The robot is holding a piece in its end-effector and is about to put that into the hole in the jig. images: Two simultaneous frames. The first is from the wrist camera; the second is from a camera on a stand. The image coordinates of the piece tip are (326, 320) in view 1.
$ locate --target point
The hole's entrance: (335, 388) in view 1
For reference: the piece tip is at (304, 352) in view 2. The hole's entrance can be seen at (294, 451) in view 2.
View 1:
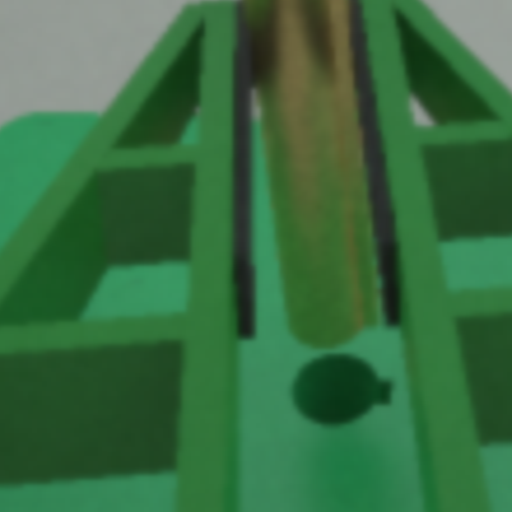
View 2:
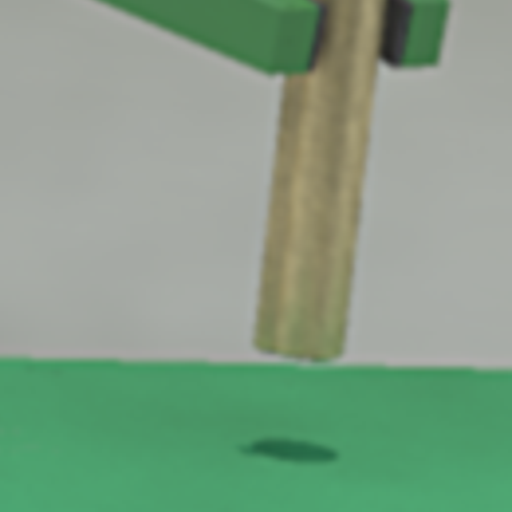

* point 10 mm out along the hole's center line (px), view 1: (326, 316)
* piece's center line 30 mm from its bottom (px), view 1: (297, 75)
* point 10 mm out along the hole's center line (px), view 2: (305, 351)
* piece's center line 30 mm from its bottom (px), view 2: (339, 49)
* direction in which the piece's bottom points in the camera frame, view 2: [-0.09, 0.97, 0.22]
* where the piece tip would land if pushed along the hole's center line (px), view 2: (293, 450)
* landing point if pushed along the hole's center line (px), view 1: (335, 390)

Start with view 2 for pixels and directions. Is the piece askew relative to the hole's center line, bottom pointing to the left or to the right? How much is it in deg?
0.0 deg
